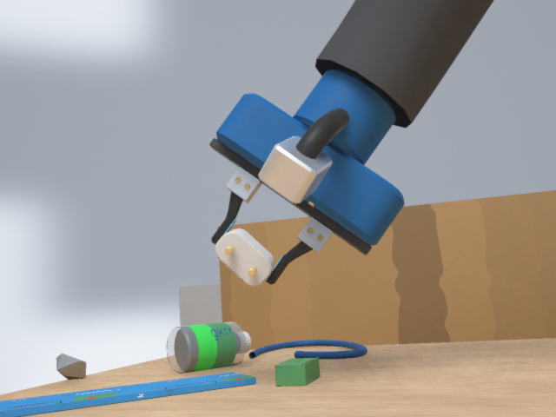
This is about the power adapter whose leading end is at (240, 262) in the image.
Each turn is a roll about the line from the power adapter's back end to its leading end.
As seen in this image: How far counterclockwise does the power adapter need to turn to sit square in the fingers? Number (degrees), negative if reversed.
8
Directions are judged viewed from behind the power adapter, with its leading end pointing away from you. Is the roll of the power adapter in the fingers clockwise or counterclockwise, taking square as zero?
counterclockwise
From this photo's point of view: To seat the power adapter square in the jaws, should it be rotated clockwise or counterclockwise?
counterclockwise
